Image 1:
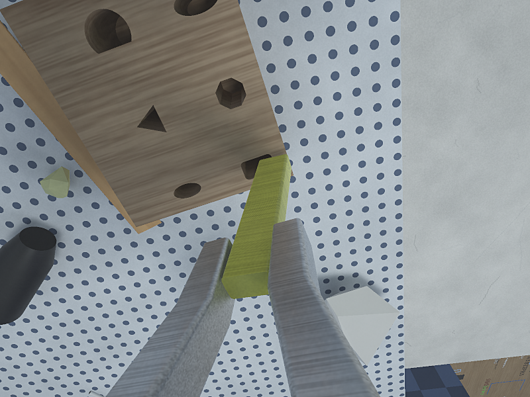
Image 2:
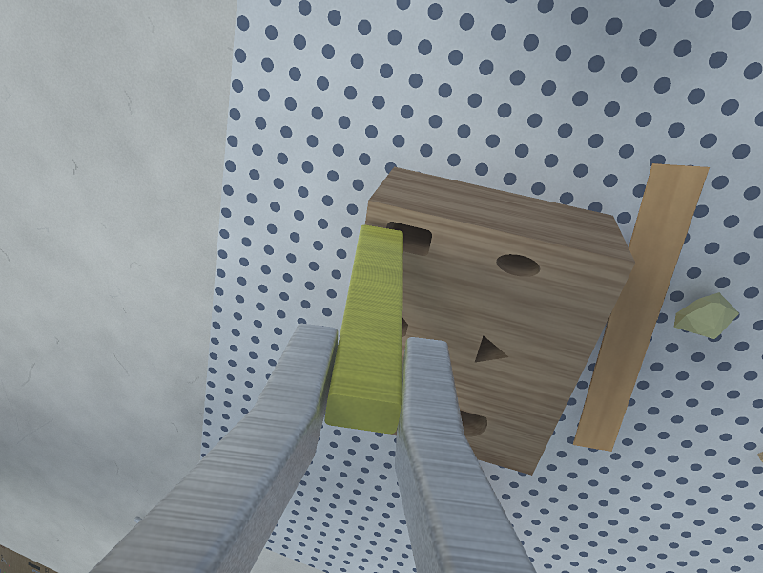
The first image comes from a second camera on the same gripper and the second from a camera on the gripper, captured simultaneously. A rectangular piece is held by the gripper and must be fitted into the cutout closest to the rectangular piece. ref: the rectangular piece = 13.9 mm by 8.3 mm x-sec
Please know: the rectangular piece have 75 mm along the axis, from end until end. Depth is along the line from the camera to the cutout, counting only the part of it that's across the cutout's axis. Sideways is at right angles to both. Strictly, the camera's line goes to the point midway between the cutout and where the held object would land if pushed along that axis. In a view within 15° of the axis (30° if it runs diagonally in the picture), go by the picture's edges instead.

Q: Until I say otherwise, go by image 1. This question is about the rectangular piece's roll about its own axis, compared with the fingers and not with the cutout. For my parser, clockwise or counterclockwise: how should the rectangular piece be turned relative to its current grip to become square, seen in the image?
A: counterclockwise

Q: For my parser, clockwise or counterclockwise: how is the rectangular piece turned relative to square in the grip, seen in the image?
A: clockwise

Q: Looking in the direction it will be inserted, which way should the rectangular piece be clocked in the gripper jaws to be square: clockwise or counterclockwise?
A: Counterclockwise

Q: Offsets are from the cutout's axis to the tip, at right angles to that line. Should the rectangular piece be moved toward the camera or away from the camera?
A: away from the camera

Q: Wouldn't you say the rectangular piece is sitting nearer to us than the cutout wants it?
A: Yes

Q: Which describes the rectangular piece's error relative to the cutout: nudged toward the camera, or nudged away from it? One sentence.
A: It's nudged toward the camera.

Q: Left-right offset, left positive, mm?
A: -8 mm

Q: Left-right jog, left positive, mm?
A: 8 mm

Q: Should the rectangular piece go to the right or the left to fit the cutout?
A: It should go to the left.

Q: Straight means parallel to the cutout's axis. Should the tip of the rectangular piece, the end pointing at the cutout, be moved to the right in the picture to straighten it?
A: No

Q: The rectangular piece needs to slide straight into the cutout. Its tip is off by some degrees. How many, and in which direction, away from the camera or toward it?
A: 2 degrees, toward the camera.

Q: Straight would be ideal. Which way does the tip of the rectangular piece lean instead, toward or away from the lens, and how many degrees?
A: Toward the lens, 2°

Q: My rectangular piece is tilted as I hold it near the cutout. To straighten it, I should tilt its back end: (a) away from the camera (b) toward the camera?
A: b
